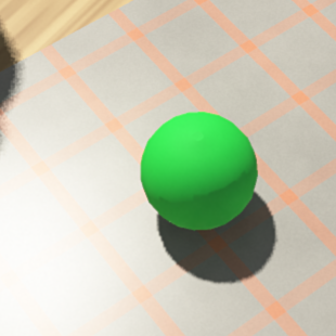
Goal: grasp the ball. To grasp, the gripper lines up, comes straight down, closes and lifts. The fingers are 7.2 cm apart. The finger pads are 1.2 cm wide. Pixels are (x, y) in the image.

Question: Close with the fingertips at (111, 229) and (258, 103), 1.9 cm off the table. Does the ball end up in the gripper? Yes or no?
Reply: Yes
